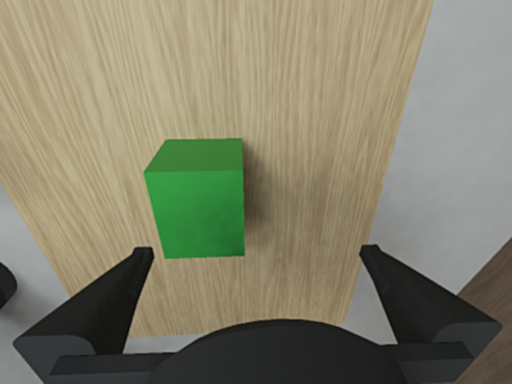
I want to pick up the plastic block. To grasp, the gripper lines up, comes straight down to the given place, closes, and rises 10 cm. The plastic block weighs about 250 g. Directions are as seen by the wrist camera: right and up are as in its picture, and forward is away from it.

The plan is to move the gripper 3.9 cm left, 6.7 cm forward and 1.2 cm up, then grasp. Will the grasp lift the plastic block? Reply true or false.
true

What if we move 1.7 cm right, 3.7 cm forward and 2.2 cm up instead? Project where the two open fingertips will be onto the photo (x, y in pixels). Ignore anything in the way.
(204, 202) and (363, 202)

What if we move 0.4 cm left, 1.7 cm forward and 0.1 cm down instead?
(159, 247) and (341, 245)

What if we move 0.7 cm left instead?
(138, 251) and (344, 249)

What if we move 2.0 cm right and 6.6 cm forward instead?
(216, 231) and (351, 230)

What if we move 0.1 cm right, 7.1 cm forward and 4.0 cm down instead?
(192, 283) and (324, 280)

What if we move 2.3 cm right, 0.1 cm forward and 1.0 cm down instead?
(201, 273) and (403, 269)

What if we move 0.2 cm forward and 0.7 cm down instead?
(156, 264) and (357, 261)
